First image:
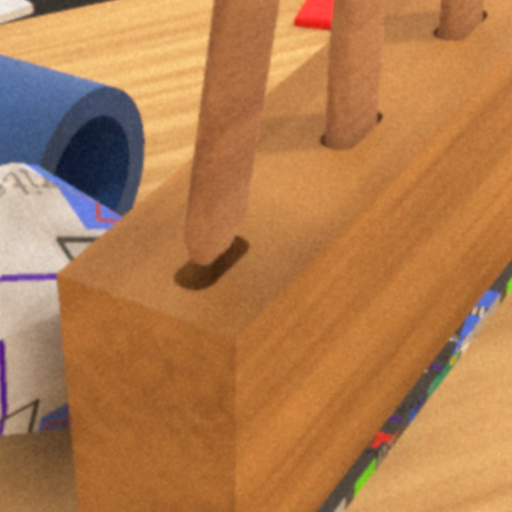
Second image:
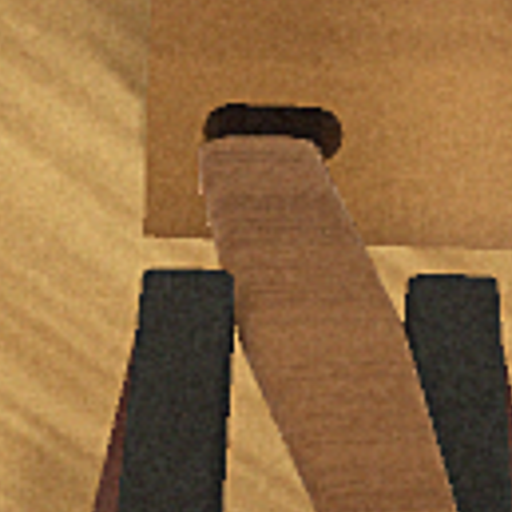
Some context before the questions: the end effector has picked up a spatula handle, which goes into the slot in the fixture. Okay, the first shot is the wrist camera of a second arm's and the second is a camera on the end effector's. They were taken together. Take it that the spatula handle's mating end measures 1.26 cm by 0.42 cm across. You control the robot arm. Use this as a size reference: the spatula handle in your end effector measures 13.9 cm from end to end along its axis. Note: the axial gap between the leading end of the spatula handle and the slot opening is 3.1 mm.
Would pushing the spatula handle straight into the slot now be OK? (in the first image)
Not yet. Swing the spatula handle's rear end 8 degrees to the left and 3 degrees nearer to the camera, pivoting on its leading end. Shift the spatula handle 2.2 mm further from the camera. Then guide it straight in.
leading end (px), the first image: (211, 251)
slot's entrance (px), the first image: (212, 261)
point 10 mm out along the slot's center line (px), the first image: (211, 198)
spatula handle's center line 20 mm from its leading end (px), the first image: (230, 115)
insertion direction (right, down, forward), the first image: [0.05, 0.79, 0.61]
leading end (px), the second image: (253, 148)
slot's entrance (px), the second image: (273, 133)
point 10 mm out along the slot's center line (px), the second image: (273, 152)
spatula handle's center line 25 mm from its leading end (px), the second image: (282, 228)
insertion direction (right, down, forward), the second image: [-0.04, -0.17, 0.98]
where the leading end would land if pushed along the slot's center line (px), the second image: (253, 142)
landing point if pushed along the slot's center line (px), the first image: (211, 271)
